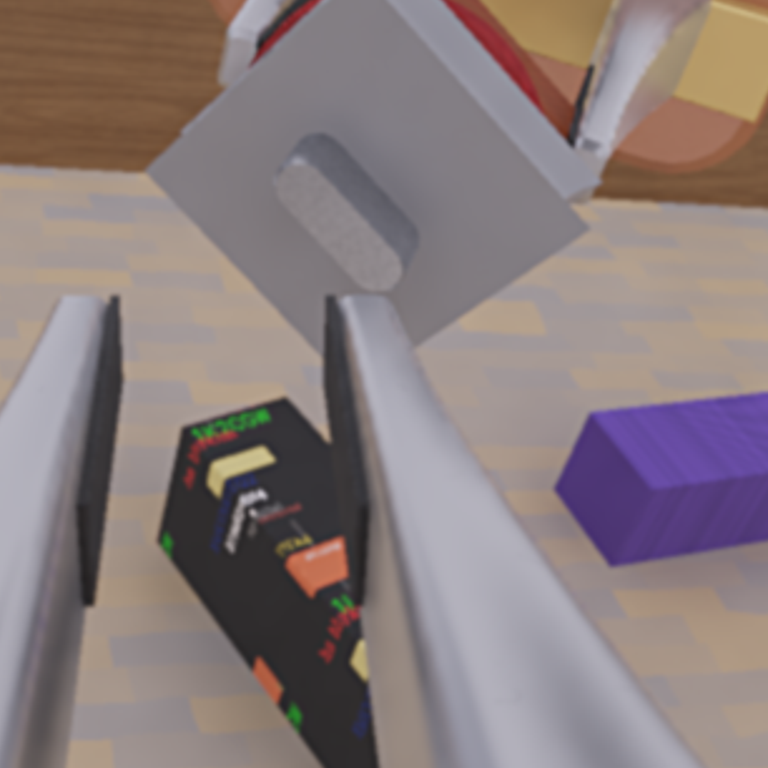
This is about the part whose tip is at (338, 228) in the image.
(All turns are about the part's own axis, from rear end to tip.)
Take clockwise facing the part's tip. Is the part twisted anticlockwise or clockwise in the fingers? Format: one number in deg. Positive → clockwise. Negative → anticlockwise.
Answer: 31.7

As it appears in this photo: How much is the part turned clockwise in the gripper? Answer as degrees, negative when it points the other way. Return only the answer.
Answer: 31.7

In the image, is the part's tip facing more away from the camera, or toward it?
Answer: Toward
